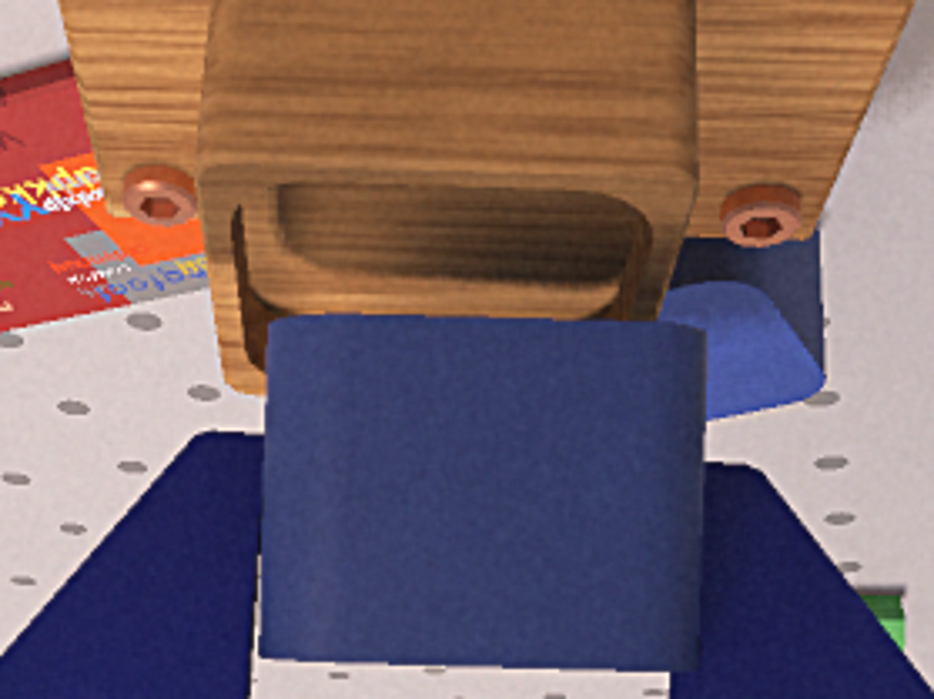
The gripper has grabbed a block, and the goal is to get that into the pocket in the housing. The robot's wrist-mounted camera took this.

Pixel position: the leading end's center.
[473, 349]
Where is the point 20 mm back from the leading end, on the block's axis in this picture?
[463, 651]
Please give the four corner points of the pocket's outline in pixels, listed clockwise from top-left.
[224, 178], [666, 193], [605, 399], [248, 385]
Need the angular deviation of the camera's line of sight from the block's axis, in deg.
82°
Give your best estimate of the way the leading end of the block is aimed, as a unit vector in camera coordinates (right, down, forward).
[0.03, -1.00, -0.02]
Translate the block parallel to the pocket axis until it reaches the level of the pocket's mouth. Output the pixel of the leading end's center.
[475, 260]
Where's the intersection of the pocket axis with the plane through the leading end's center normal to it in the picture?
[430, 385]
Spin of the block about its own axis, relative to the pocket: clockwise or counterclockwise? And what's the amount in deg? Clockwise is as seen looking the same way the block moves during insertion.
Clockwise, 3°
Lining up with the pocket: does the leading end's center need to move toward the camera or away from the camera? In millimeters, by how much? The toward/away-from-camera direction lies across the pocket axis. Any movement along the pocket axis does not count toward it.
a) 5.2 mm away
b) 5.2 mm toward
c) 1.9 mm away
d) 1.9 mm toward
a
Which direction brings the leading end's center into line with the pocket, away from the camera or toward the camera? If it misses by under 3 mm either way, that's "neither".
Away
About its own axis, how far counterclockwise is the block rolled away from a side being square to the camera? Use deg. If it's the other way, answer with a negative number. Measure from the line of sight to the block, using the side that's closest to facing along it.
-6
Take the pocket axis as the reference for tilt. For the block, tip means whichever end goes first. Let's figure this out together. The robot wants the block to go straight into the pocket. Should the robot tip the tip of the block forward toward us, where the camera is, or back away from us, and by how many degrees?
Back away from us, 21 degrees.
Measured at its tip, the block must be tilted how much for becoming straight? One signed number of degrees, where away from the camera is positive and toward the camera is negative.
+21°
